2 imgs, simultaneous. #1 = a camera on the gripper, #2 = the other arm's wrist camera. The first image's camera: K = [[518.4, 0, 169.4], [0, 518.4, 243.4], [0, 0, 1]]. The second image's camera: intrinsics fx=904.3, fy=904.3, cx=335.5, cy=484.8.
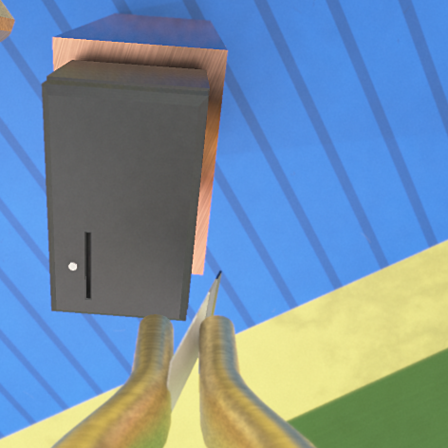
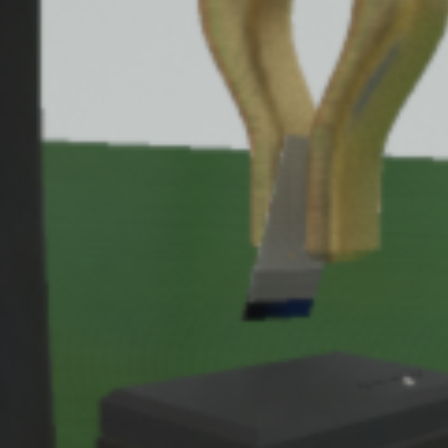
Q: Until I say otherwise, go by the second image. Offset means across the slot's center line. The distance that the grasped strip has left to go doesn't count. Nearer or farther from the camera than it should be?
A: farther
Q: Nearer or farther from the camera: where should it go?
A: nearer
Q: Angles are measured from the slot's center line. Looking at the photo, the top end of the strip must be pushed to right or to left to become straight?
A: left
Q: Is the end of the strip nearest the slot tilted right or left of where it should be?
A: left
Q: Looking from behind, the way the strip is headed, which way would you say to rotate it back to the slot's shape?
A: Counterclockwise.
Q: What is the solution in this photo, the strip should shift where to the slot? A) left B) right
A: B
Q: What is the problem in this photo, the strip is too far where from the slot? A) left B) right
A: A
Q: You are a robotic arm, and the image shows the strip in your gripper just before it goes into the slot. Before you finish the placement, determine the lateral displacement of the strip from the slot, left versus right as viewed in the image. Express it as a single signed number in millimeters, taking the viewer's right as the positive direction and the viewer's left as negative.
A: -21.2 mm
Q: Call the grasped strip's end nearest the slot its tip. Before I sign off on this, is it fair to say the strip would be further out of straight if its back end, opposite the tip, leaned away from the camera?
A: No
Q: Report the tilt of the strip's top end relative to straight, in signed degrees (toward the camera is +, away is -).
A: +11.2°
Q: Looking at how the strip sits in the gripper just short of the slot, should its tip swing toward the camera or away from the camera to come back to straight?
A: Its tip should swing 11.2° toward the camera.
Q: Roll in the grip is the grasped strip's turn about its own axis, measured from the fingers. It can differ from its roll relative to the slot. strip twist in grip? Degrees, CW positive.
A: +7.3°
